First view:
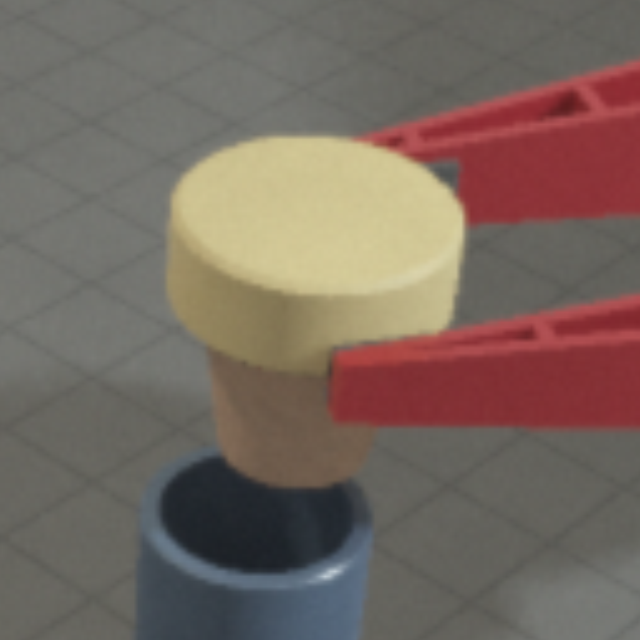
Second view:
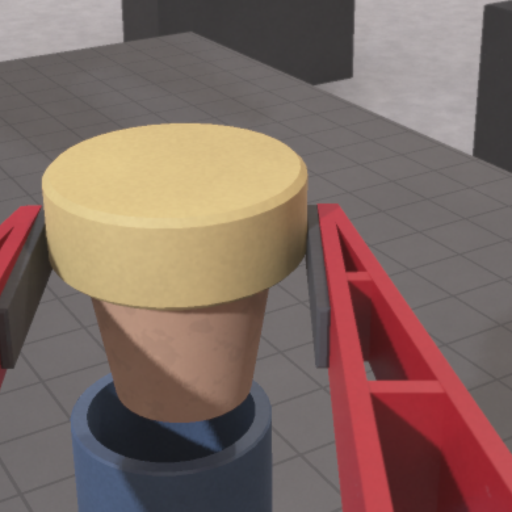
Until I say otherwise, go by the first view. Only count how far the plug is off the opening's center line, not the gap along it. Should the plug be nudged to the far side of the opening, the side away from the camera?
No

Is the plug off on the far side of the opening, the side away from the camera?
Yes

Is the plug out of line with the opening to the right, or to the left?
right

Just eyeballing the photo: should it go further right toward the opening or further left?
It should go further left.
